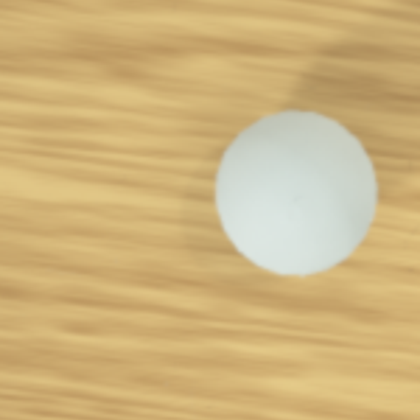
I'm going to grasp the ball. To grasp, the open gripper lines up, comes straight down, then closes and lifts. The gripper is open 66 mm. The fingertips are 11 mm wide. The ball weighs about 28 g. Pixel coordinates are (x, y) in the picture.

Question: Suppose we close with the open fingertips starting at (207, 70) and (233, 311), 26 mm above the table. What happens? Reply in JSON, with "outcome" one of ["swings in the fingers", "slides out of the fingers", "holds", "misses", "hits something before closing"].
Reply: {"outcome": "slides out of the fingers"}
